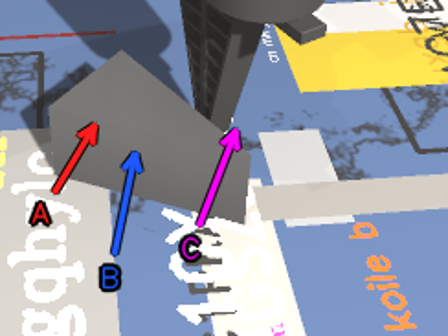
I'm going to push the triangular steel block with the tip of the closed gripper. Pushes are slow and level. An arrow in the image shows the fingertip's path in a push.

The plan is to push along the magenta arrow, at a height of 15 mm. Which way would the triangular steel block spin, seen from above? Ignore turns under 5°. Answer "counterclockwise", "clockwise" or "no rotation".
counterclockwise

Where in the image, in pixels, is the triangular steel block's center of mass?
(137, 135)

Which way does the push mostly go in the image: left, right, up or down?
up

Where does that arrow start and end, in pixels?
From (199, 224) to (235, 131)
